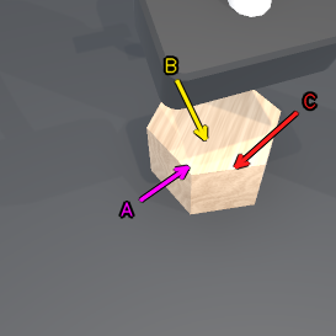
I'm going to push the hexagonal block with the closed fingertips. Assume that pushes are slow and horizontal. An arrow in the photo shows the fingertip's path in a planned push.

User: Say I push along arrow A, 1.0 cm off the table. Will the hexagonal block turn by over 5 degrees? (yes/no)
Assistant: no

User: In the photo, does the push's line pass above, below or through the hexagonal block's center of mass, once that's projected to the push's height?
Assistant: Through it

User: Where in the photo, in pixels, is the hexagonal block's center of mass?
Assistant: (213, 141)

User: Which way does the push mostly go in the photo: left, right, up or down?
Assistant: right

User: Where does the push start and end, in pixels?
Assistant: From (141, 199) to (186, 167)
